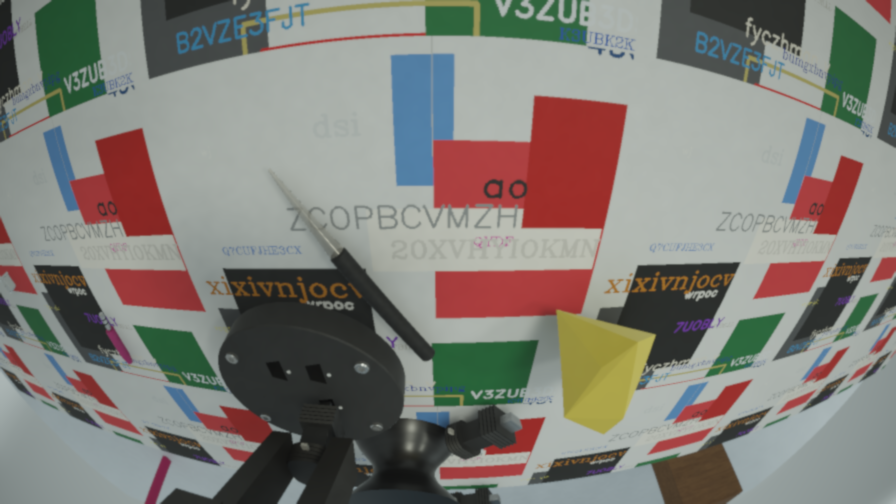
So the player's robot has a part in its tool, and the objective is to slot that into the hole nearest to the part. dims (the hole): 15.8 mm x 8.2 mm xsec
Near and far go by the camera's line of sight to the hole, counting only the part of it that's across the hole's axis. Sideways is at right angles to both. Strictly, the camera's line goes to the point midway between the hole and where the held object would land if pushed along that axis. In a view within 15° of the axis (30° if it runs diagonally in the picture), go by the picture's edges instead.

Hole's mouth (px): (328, 406)
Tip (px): (327, 409)
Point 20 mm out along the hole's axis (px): (321, 438)
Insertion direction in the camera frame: [-0.02, -0.55, 0.84]
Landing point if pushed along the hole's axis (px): (328, 406)

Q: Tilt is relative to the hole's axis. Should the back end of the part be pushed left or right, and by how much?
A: Right, 3°

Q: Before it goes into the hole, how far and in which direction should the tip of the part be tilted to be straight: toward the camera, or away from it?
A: 8° toward the camera

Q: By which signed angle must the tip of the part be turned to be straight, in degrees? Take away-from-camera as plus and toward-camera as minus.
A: -8°

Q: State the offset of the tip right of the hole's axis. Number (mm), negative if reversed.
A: 0
